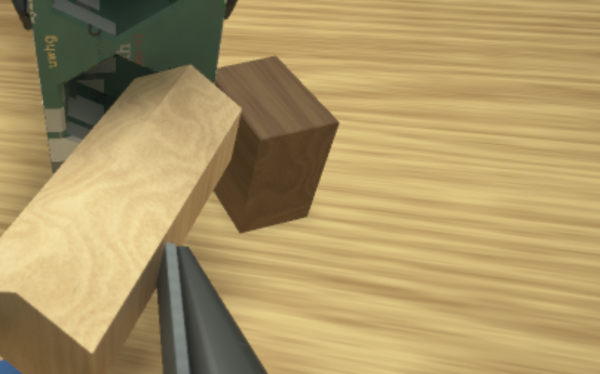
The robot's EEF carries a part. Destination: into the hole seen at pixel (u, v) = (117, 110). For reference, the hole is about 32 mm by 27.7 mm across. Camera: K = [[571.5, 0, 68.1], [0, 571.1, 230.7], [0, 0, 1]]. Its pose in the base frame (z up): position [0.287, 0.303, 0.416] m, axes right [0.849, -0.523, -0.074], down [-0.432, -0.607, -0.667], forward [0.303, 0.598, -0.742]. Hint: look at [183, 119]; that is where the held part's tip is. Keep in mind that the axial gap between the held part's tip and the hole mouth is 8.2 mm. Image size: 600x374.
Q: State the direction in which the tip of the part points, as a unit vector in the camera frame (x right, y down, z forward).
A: [0.50, -0.67, 0.55]
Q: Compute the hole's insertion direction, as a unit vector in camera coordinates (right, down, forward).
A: [0.04, -0.77, 0.64]
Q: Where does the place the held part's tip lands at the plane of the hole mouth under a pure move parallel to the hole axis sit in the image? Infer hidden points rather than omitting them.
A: [180, 98]
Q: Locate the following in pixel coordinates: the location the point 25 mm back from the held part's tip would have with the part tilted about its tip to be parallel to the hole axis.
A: [193, 194]
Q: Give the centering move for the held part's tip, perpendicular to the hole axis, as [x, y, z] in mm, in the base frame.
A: [-13.1, 8.9, -3.0]
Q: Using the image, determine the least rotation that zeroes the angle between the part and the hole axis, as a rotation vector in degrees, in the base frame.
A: [1, -2, 28]
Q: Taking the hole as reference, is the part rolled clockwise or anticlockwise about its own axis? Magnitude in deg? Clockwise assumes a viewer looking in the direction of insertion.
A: Clockwise, 1°
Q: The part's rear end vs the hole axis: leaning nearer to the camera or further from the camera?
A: Nearer
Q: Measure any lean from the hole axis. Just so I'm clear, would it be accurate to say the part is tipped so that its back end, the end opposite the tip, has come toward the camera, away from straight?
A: Yes
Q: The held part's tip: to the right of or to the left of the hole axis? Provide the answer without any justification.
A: Right
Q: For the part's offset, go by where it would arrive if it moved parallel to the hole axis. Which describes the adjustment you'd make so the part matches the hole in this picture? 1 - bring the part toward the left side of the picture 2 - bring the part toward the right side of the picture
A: 1
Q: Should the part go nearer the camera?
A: No
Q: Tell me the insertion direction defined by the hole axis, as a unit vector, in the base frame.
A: [0.56, 0.83, 0.04]
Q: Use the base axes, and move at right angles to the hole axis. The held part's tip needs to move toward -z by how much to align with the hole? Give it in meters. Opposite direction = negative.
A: 0.0030
